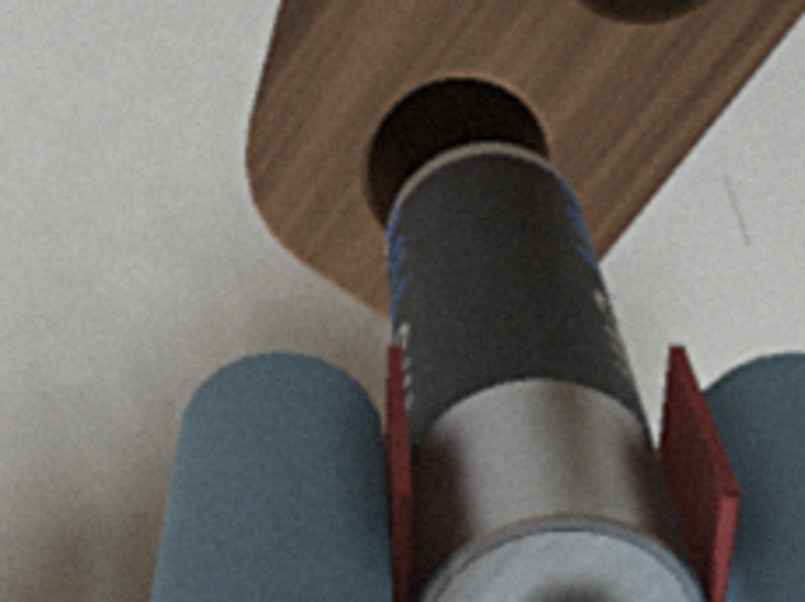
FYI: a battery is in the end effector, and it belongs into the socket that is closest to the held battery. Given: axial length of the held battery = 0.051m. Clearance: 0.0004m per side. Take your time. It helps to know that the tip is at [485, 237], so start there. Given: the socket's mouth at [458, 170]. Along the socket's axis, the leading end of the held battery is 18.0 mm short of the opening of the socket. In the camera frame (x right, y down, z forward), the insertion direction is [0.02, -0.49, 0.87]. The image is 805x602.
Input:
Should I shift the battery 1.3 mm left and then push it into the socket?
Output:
Not yet. Tilt the battery's back end 4° closer to the camera, pivoting on its tip. Then make that move, and slide it straight in.
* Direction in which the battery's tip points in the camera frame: [0.00, -0.54, 0.84]
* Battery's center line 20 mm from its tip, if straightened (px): [501, 344]
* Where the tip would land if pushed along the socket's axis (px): [474, 164]
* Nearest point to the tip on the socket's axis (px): [468, 243]
